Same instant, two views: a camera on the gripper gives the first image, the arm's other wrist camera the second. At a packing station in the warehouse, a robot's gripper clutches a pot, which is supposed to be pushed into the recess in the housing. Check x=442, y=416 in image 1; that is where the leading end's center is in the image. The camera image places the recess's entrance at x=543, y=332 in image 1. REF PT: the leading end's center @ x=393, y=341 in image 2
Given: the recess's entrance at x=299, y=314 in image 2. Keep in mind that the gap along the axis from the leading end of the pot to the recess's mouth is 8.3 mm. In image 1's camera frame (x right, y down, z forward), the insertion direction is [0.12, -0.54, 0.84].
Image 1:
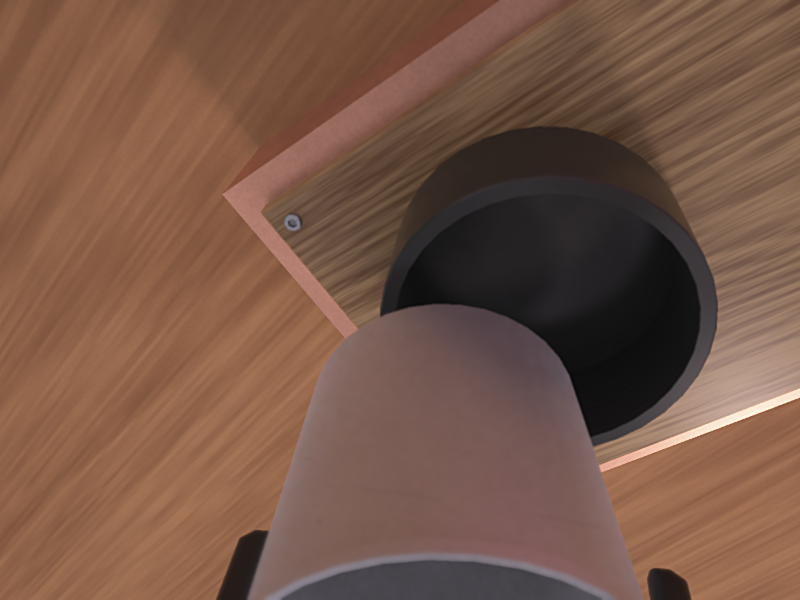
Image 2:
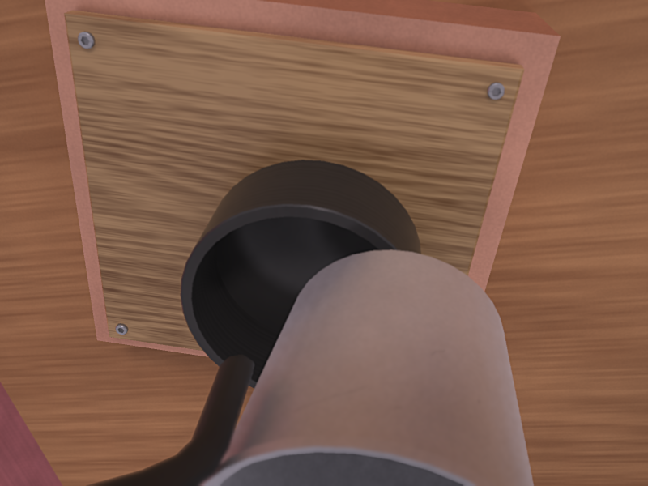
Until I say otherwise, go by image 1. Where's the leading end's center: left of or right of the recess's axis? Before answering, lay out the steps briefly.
Leading end at x=442, y=416, recess at x=543, y=332
Gap along the axis ≈ 8.3 mm
Pushed straight in, it lands at x=445, y=390
Its miss has a component of 96.6 px left
Scale that way ≈ 5.11 px/mm
Offset = 96.6 / 5.11 = 18.9 mm
So: left

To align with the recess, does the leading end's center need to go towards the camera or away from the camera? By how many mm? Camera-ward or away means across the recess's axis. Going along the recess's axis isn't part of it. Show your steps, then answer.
Image 1: leading end at x=442, y=416, recess at x=543, y=332
Image 2: leading end at x=393, y=341, recess at x=299, y=314
Let g be the gap along the axis, d the offset away from image 1's camera, and s the offset to the right in image 1
s ≈ -18.9 mm
In image 1 it looks 14.8 mm out along the axis: 0.56 g + 0.82 d + 0.1 s = 14.8
In image 2 it looks 1.2 mm out along the axis: 0.63 g - 0.7 d - 0.33 s = 1.2
Solving: g = 8.3 mm, d = 14.7 mm
So: towards, 14.7 mm

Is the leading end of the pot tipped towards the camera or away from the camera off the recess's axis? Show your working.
Leading end at x=442, y=416
30 mm back along its center line: x=443, y=537
If it were straight, that would be at x=430, y=540
The difference has a component of 3.5 px towards the camera
At about 4.23 px/mm, that's 3.5 / 4.23 = 0.8 mm
Its back end leans asin(0.8 / 30) = 2° that way, so its leading end points away from the camera
So: away

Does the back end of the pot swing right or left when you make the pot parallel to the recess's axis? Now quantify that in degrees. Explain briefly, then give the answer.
Leading end at x=442, y=416
30 mm back along its center line: x=443, y=537
If it were straight, that would be at x=430, y=540
The difference has a component of 13.0 px right
At about 6.27 px/mm, that's 13.0 / 6.27 = 2.1 mm
Its back end leans asin(2.1 / 30) = 4° that way, so its leading end points left
So: left, 4°
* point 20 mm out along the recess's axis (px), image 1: x=549, y=399
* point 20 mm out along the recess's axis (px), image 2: x=286, y=368
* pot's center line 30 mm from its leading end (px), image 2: x=380, y=439
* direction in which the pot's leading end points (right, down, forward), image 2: [0.19, -0.50, 0.84]
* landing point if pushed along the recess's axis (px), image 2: x=394, y=320

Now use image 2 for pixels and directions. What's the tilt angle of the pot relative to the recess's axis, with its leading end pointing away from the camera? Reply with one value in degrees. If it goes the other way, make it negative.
1
